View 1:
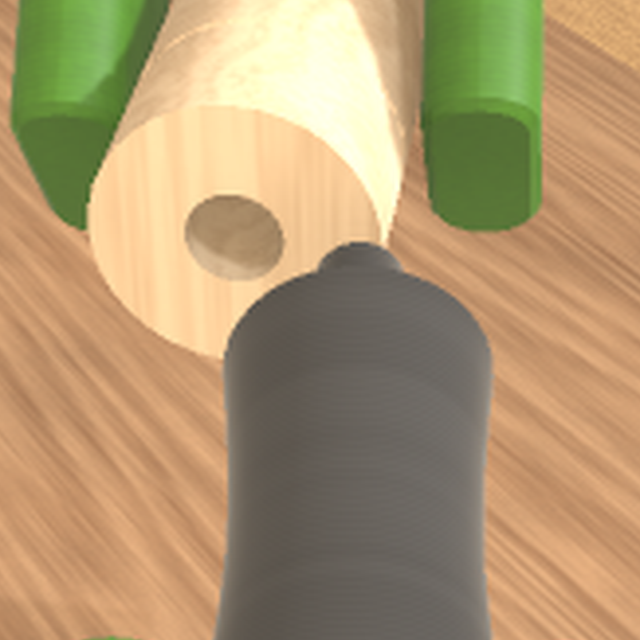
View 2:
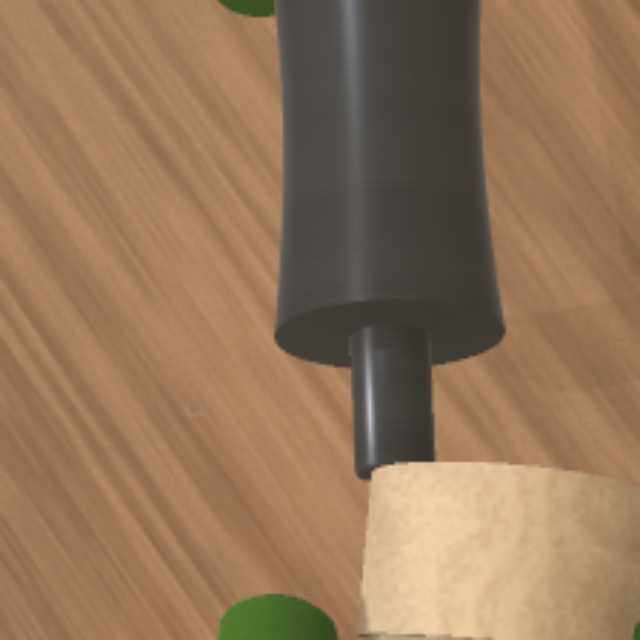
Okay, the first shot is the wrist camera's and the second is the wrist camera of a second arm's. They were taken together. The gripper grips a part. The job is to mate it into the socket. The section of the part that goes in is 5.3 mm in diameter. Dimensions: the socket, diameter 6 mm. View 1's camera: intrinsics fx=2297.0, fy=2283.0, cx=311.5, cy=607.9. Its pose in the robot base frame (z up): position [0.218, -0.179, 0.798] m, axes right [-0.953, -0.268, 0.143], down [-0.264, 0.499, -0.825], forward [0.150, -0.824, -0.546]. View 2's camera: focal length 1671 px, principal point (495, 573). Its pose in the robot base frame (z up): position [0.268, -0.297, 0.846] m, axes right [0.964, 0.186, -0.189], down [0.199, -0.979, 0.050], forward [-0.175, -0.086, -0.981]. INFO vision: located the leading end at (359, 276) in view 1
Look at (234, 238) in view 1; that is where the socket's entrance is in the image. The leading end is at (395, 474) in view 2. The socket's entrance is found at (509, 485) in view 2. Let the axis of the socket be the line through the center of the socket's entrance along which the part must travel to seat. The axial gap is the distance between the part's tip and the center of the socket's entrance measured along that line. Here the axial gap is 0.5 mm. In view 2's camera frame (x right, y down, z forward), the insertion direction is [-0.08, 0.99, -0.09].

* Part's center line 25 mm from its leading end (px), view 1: (354, 568)
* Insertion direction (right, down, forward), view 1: [0.15, -0.65, 0.74]
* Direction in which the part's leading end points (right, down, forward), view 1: [0.03, -0.70, 0.71]
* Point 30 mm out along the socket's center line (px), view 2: (544, 30)
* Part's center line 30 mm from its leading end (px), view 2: (379, 41)
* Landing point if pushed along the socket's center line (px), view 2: (394, 481)
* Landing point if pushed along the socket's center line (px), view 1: (360, 272)

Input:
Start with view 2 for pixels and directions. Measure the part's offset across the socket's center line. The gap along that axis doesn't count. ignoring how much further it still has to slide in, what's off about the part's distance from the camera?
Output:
it's too far

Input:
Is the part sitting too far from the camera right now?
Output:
Yes

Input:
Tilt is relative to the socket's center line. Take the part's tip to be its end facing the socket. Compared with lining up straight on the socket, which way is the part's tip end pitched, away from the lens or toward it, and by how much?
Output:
Toward the lens, 4°

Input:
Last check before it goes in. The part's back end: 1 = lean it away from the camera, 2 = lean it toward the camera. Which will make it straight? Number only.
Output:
2

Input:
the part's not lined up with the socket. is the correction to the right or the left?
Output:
to the right

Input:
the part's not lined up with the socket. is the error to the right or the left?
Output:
to the left

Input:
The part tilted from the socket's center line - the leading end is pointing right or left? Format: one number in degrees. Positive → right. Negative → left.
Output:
7

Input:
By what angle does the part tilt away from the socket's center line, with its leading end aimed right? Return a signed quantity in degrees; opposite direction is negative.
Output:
7

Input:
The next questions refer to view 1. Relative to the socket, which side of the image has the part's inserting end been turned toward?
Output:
Left

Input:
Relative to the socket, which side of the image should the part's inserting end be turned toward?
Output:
Right
